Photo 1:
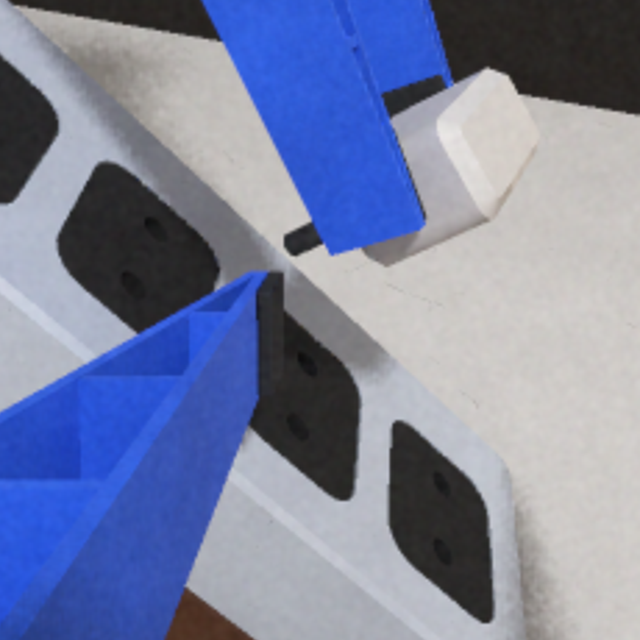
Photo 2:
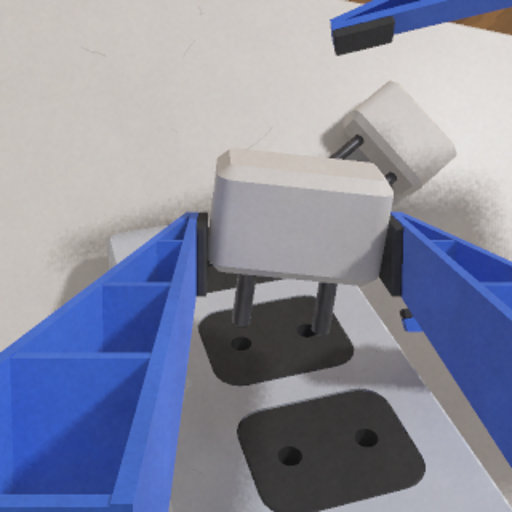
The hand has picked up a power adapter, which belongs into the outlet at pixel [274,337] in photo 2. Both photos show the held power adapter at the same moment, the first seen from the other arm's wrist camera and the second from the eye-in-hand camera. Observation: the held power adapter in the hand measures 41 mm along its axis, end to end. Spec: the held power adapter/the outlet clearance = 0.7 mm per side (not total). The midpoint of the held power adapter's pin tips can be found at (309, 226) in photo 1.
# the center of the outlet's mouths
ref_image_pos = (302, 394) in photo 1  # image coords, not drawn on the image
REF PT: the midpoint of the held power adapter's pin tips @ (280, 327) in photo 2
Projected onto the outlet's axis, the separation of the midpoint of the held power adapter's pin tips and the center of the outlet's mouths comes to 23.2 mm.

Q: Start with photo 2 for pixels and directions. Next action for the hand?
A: Tilt the power adapter's rear end 7° to the left and 11° nearer to the camera, pivoting on its tip. Twist it 16° anticlockwise, as seen from its rear end. Shift the power adapter 2 mm to the left and 24 mm further from the camera. Then guide it straight in.
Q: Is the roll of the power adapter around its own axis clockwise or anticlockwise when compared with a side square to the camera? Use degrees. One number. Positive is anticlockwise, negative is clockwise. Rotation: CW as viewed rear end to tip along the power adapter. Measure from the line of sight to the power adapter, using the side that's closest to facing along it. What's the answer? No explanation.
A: 8
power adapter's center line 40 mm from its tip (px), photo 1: (497, 134)
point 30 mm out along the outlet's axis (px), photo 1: (422, 306)
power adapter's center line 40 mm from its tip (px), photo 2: (304, 168)
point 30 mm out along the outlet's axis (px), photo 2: (275, 246)
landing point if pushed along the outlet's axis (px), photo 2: (279, 401)
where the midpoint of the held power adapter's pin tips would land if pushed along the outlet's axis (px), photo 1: (219, 297)
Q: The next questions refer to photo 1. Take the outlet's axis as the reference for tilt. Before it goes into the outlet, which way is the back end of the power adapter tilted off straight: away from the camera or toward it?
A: The back end is tilted 6° toward the camera.
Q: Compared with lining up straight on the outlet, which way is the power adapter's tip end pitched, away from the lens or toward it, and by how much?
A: Away from the lens, 6°
